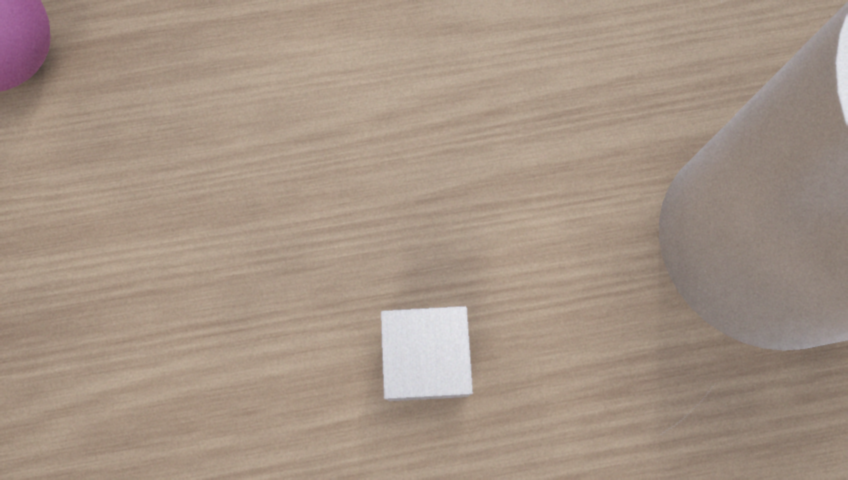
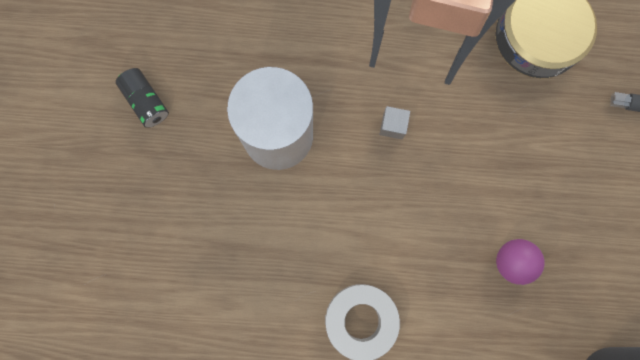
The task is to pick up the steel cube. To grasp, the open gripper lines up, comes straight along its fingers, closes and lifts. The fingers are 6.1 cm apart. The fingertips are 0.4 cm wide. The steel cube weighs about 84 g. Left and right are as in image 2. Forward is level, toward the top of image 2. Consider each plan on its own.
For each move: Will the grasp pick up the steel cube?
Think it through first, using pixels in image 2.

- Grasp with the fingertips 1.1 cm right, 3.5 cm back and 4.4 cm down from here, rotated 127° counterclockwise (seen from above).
Open fingertips: (399, 97) and (428, 155)
Their height above the table: 1.1 cm
Way in: clear.
The fingers overlap it by 1.2 cm from their tips.
They meet a corner or a slope.
That's too steep for friction to hold.
Answer: No

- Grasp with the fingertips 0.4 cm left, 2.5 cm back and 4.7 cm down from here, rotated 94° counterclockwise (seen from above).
Open fingertips: (392, 149) and (401, 86)
Their height above the table: 0.8 cm
Way in: clear.
The fingers overlap it by 1.6 cm from their tips.
Width at the pads: 2.1 cm
Once gripped, the pads press on it head-on.
Weight: about 84 g
Center of mass: (394, 123)
The pads can hold that.
Answer: Yes
